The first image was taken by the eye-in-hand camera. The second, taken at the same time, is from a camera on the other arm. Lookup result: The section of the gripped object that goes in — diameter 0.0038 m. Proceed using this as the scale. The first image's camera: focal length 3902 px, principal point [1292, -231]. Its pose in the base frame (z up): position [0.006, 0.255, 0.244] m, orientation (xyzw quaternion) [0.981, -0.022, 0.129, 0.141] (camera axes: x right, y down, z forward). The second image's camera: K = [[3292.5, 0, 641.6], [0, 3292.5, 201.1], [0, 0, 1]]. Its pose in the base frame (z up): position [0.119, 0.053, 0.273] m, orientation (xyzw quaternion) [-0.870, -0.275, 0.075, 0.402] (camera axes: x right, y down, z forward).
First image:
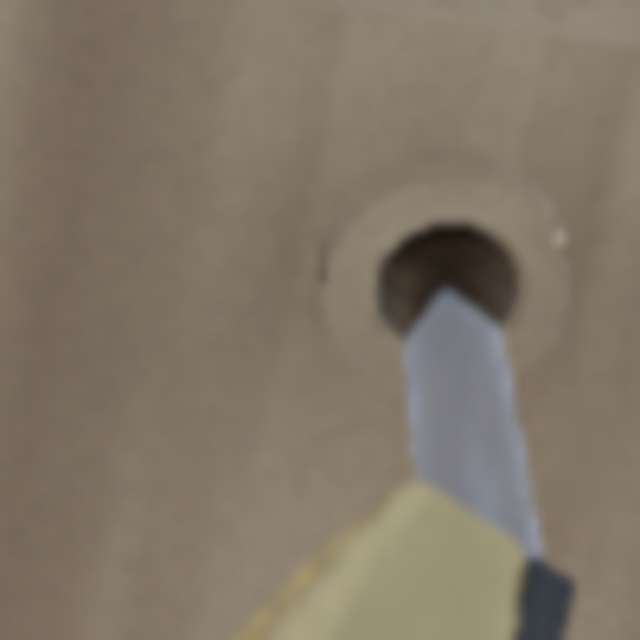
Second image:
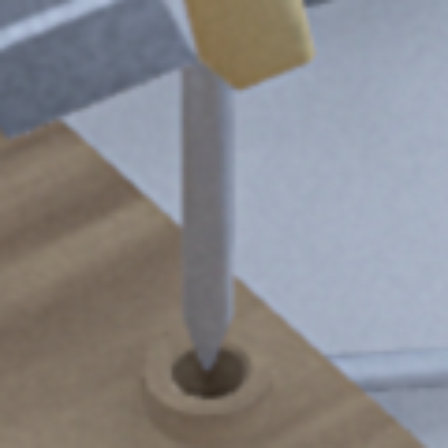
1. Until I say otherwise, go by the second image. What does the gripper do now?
It's lined up and straight, so slide it straight in.
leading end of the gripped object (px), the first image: [446, 296]
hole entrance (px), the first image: [448, 292]
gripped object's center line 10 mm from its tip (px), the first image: [461, 402]
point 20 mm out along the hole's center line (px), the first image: [481, 518]
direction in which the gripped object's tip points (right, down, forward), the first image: [-0.26, -0.27, 0.93]
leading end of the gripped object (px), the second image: [207, 367]
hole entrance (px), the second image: [208, 368]
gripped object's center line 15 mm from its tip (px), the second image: [207, 219]
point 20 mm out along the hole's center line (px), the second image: [209, 168]
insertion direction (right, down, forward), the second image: [-0.09, 0.74, 0.66]
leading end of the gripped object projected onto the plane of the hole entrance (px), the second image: [207, 369]
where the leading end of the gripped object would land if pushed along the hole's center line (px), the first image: [445, 294]
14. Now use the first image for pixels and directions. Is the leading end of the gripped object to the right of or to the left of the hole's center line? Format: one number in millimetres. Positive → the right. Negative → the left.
-0.1
